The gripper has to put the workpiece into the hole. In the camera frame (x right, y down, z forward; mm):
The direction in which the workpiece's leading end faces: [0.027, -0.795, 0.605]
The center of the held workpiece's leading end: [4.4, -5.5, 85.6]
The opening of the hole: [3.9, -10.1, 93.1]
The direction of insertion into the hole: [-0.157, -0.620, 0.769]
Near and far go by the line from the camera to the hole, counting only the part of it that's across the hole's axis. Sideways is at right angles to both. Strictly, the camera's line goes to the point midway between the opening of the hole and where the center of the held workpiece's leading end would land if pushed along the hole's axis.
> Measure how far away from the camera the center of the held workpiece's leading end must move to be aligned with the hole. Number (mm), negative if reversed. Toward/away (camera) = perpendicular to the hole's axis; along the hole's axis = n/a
1.3
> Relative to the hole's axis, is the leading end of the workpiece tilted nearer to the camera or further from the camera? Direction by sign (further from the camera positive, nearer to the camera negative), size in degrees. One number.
-10
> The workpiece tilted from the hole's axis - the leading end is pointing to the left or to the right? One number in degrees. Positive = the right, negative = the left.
14
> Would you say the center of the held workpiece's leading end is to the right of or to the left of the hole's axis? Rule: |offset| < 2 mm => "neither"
neither
